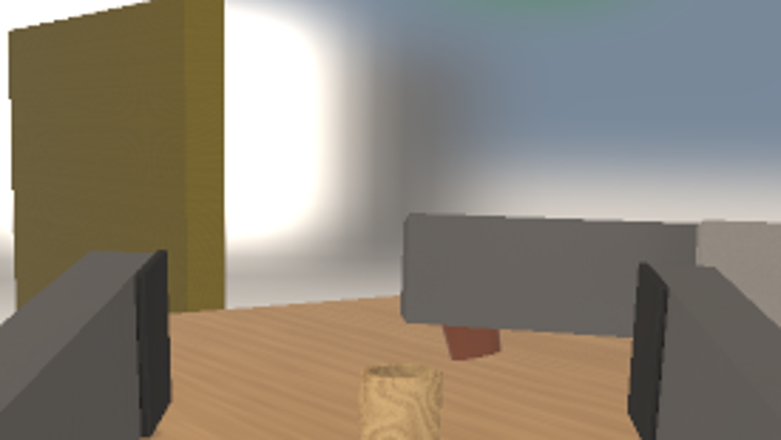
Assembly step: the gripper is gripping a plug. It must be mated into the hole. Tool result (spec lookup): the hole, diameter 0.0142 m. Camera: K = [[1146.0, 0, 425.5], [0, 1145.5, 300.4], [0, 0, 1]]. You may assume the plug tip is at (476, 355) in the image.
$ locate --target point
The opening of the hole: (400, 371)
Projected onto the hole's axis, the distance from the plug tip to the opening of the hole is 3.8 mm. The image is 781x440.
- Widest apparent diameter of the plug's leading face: 51 px
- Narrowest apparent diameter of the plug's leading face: 5 px
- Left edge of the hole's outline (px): (369, 370)
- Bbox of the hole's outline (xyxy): [369, 365, 432, 377]
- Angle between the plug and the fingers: 103 degrees
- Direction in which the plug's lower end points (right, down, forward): [0.19, 0.98, 0.04]
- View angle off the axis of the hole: 79 degrees
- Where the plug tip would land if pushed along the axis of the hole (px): (475, 372)
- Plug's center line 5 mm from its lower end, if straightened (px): (476, 333)

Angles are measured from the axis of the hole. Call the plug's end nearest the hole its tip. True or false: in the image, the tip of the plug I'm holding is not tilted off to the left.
True

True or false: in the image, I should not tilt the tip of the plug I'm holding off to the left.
False

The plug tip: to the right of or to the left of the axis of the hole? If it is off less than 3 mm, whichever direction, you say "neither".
Right

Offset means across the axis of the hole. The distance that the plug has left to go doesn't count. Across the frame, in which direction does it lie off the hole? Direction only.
right

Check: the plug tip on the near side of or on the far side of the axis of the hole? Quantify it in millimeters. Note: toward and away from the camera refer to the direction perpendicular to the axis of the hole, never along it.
Can't tell exactly from this view: probably between 8.0 mm to the near side and 5.0 mm to the far side. I'd look again from closer, or from another side.

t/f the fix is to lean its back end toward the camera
true

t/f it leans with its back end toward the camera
false
